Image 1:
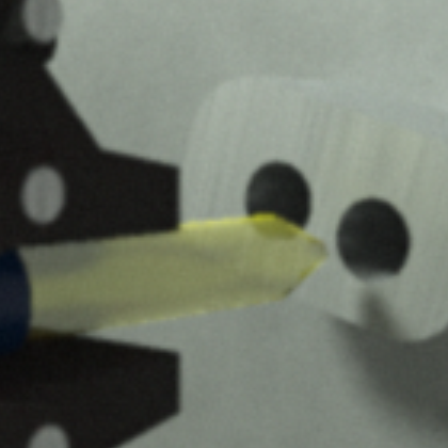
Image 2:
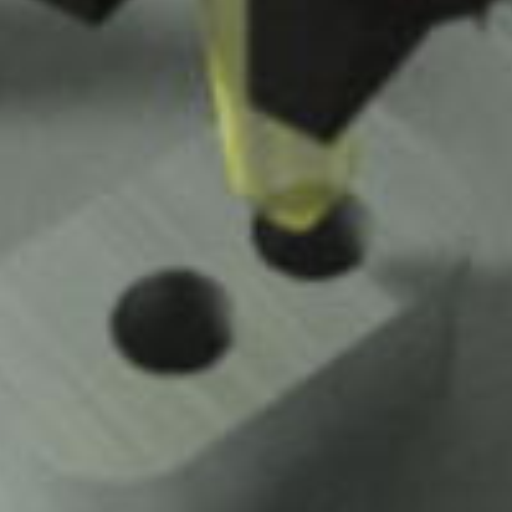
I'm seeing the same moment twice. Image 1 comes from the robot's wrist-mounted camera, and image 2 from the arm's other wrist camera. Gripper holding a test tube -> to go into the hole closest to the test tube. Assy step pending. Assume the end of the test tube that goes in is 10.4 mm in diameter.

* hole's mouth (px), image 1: (372, 240)
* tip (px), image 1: (320, 251)
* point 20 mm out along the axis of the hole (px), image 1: (287, 255)
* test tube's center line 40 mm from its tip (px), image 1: (69, 284)
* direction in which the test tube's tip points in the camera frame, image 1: [0.73, -0.01, 0.69]
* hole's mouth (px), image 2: (312, 230)
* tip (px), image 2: (299, 218)
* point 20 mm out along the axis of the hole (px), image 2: (317, 85)
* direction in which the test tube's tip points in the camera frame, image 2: [0.07, 0.41, 0.91]
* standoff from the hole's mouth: 0.0068 m
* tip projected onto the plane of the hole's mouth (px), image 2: (298, 263)
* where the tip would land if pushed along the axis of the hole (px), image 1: (347, 246)

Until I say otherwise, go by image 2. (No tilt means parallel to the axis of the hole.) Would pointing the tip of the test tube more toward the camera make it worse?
No

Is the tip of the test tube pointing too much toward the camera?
No

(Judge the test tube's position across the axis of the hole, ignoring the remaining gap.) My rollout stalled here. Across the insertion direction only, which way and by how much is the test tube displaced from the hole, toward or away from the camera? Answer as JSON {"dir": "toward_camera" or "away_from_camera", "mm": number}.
{"dir": "toward_camera", "mm": 3.8}
